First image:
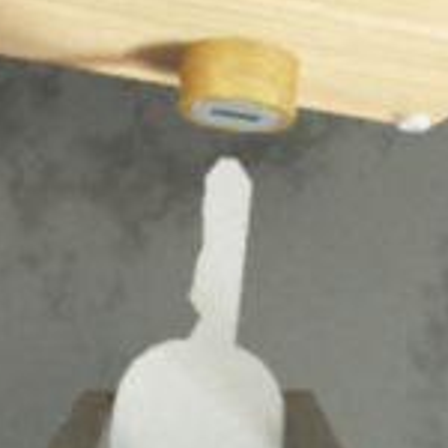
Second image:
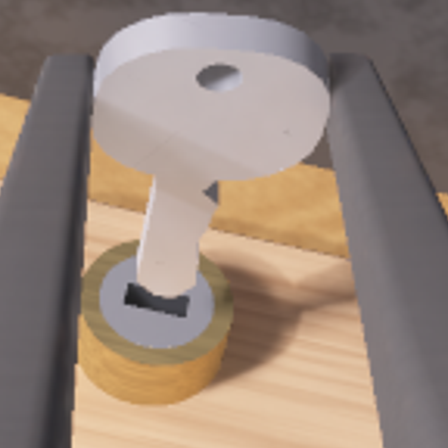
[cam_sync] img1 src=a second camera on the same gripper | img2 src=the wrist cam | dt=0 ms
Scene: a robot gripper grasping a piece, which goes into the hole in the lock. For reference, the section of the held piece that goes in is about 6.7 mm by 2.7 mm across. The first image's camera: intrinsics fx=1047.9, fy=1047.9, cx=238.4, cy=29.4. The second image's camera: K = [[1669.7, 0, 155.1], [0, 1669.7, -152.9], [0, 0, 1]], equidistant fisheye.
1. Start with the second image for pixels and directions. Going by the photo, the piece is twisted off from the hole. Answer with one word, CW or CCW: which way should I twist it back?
CW

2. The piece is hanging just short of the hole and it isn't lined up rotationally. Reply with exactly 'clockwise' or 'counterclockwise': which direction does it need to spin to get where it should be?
clockwise

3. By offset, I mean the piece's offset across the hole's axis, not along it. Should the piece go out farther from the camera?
Yes

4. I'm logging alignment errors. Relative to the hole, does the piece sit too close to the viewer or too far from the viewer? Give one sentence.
It sits too close to the viewer.

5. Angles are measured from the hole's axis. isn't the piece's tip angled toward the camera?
no

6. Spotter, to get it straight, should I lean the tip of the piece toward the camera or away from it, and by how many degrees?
Toward the camera, 7°
